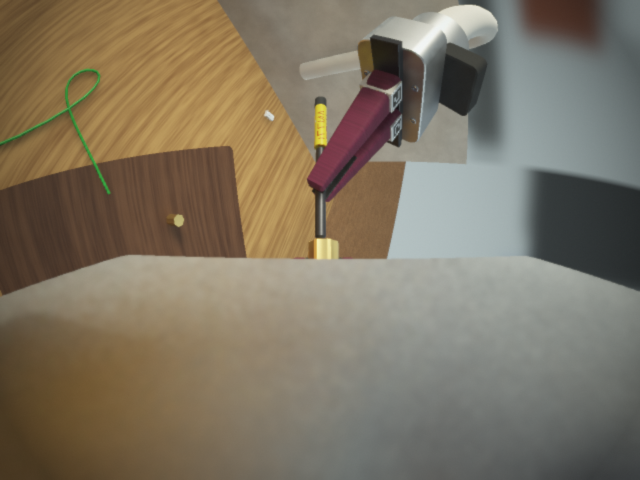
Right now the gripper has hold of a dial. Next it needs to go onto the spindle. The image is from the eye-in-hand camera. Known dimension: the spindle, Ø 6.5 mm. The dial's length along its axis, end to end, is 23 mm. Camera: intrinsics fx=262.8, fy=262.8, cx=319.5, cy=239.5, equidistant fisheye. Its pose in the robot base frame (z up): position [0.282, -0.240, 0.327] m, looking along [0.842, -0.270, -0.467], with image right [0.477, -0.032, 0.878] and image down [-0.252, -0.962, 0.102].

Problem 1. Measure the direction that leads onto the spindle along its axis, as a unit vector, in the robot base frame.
[0.50, 0.83, -0.24]
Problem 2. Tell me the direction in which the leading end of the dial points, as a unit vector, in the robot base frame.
[0.50, 0.83, -0.24]
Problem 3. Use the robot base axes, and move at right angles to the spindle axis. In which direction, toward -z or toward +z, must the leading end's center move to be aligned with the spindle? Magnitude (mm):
5 mm -z
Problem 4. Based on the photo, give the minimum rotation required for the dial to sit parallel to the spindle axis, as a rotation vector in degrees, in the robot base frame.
[0, 0, 0]
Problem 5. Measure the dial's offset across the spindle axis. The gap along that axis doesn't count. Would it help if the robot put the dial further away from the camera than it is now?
Yes
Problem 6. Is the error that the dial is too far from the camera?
No
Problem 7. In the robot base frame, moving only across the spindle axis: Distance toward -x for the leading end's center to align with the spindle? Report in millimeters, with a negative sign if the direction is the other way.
-6
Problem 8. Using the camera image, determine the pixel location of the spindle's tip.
(320, 239)
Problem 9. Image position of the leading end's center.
(323, 242)
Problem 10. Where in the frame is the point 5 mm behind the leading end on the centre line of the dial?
(323, 251)
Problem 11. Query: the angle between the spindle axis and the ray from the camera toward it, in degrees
72.0
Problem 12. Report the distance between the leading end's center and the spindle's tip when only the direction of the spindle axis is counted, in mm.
5
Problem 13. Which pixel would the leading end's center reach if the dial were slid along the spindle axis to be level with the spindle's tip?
(323, 233)
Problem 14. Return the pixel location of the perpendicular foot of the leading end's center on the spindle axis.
(320, 247)
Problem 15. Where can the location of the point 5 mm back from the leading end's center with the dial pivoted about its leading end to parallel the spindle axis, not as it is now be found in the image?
(323, 251)
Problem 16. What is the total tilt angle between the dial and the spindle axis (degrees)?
0.3
